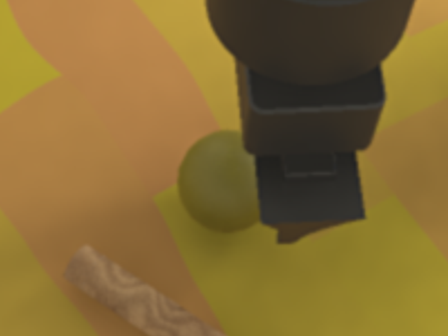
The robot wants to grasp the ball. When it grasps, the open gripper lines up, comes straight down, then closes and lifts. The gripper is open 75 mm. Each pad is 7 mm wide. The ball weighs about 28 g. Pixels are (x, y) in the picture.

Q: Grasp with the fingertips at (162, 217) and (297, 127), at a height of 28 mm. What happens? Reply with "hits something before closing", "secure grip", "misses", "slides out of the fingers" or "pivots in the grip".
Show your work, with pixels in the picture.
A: Way in: clear.
The fingers overlap it by 17 mm from their tips.
Width at the pads: 42 mm
Once gripped, the pads press on it about 10° from head-on.
Weight: about 28 g
Center of mass: (228, 181), 1 mm horizontally from the middle of where it's gripped
The pads can hold that.
Answer: secure grip
